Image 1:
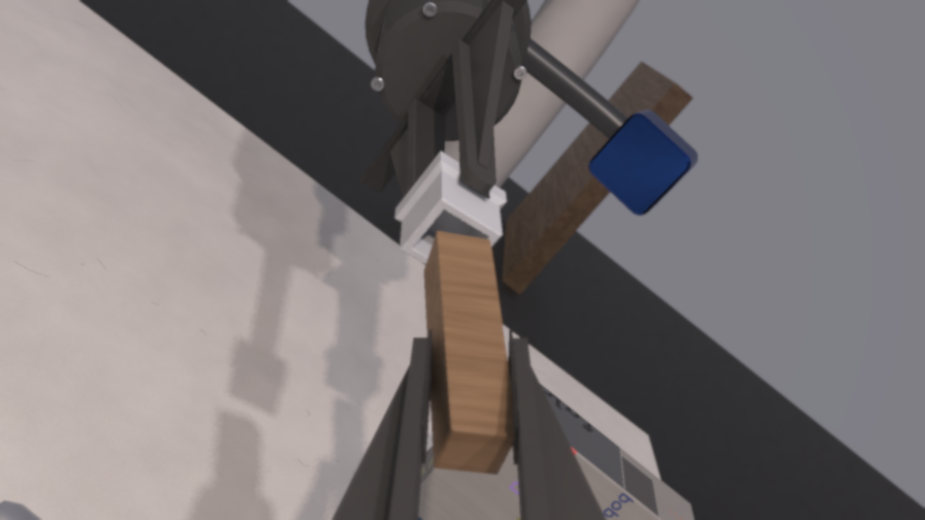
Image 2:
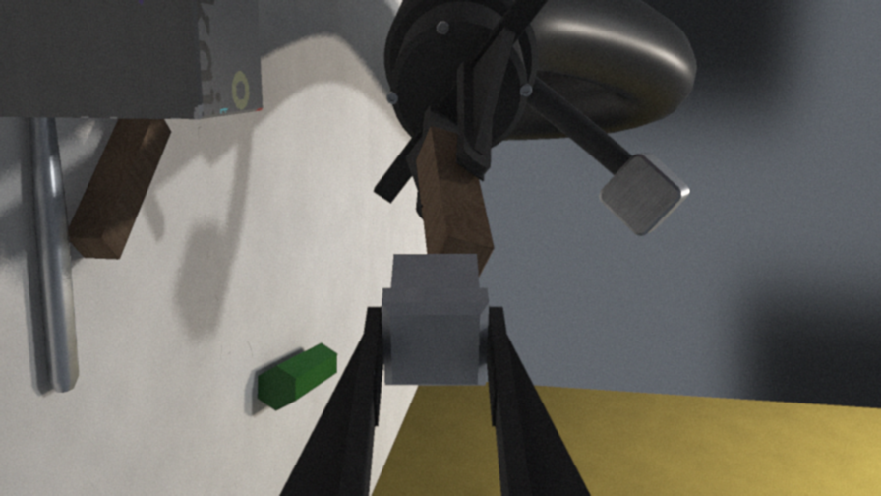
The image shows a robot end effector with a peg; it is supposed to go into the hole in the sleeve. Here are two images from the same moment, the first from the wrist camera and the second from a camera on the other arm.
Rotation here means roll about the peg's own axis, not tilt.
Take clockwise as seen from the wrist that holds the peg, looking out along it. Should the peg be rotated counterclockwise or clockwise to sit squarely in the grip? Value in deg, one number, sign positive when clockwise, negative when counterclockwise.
-16

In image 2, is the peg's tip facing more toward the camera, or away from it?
toward

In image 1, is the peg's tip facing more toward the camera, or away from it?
away

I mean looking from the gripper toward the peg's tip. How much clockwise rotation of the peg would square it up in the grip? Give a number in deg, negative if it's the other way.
-16

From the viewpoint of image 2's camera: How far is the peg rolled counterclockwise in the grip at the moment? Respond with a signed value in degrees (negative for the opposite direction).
16
